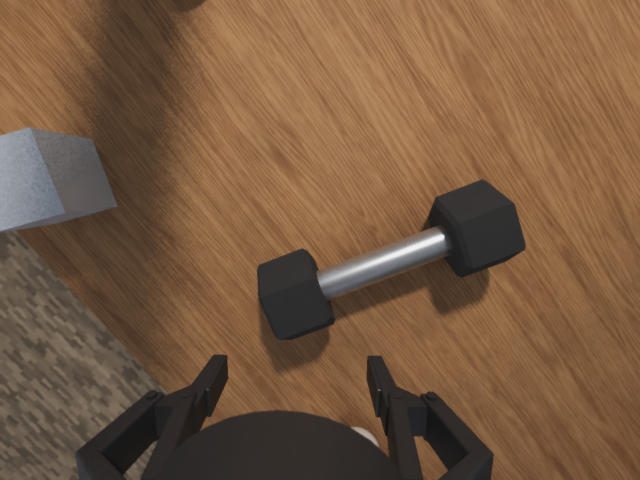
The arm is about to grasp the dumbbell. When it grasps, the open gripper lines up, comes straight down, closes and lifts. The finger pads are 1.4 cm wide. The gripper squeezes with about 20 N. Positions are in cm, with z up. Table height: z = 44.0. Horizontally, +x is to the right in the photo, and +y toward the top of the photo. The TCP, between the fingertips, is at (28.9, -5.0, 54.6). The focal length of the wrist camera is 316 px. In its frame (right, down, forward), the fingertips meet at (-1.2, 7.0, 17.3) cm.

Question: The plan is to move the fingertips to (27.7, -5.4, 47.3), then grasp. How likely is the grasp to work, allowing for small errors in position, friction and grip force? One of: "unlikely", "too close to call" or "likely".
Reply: unlikely

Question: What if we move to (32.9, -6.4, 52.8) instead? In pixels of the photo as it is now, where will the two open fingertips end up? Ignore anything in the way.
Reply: (303, 370) and (426, 371)

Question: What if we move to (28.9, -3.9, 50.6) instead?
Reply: (243, 317) and (358, 317)

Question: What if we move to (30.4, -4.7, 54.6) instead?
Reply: (255, 360) and (394, 361)

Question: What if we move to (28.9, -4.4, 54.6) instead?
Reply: (227, 355) and (367, 356)
